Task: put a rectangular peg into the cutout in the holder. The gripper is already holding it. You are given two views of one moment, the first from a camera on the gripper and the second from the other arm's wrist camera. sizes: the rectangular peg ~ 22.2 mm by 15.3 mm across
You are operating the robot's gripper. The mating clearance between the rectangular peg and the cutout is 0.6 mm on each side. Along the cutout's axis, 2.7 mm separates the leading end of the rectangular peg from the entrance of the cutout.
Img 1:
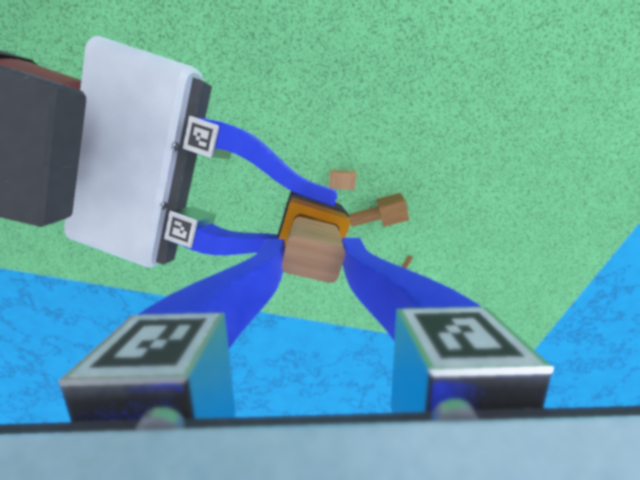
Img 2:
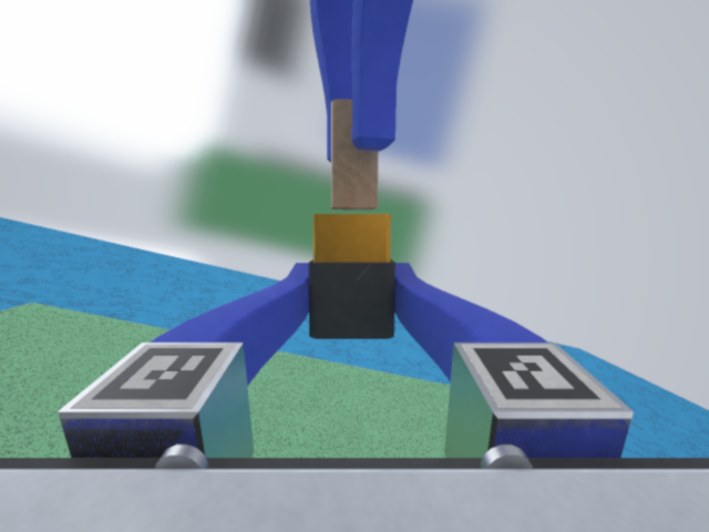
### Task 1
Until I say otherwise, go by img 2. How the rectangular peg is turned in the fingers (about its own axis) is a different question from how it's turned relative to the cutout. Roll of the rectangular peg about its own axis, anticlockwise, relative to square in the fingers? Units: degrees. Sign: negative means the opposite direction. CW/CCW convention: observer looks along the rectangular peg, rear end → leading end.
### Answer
-15

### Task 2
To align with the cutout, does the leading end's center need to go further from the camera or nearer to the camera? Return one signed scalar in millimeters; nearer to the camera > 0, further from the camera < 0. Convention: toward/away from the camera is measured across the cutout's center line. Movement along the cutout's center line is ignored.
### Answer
-0.2

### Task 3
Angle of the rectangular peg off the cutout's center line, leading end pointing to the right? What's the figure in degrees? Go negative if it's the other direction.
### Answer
-1

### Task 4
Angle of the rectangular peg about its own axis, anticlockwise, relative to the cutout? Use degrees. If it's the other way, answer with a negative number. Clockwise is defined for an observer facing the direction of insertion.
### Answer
4

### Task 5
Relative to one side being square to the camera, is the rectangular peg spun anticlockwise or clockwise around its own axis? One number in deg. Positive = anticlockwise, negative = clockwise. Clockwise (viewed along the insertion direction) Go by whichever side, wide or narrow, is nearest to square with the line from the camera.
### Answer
3

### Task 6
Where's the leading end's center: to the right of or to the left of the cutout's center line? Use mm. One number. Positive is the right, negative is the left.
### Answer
0.2

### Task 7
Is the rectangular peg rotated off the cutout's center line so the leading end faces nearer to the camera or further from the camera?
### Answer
Further

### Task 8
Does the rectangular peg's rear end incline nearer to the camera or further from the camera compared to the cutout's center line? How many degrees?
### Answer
Nearer, 2°
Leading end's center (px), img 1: [313, 236]
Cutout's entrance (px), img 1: [313, 234]
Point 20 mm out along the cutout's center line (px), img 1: [315, 246]
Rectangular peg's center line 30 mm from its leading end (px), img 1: [313, 257]
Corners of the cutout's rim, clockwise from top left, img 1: [296, 211], [341, 225], [330, 255], [286, 242]
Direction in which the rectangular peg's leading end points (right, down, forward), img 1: [-0.02, -0.26, 0.97]
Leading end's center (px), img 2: [352, 208]
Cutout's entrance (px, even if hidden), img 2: [352, 216]
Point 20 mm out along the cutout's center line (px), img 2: [352, 158]
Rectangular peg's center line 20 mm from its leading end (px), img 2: [353, 150]
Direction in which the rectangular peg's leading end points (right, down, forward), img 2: [-0.01, 0.99, 0.11]
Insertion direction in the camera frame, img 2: [0.00, 1.00, 0.07]
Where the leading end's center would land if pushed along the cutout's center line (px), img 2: [352, 216]
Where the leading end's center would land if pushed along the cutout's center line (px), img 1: [313, 234]

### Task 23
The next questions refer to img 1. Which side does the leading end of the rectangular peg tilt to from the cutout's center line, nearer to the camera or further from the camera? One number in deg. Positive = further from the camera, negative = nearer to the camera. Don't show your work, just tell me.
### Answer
0

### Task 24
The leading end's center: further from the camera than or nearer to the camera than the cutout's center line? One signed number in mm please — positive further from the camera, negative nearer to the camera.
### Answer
0.1
